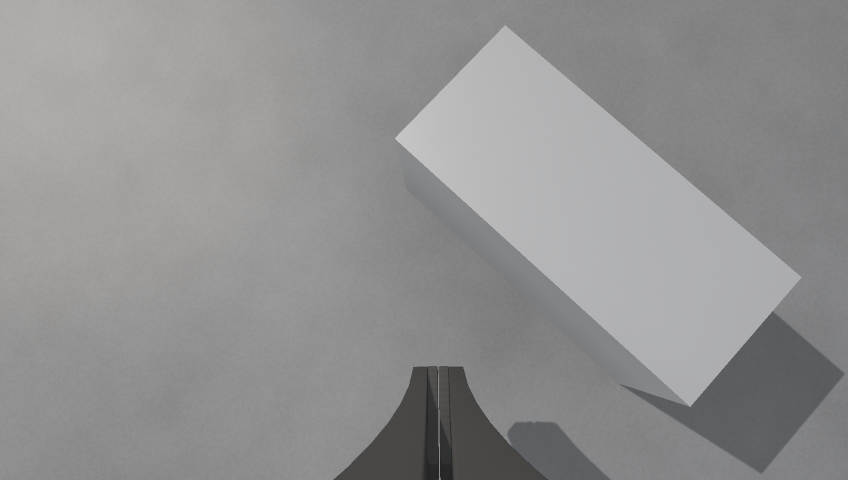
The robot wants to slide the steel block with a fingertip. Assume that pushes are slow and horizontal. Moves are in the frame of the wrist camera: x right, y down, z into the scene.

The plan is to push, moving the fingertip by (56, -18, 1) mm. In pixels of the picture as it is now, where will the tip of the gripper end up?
(695, 289)

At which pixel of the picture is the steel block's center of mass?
(567, 225)

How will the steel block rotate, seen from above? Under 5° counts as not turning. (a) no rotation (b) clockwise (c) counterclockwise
c
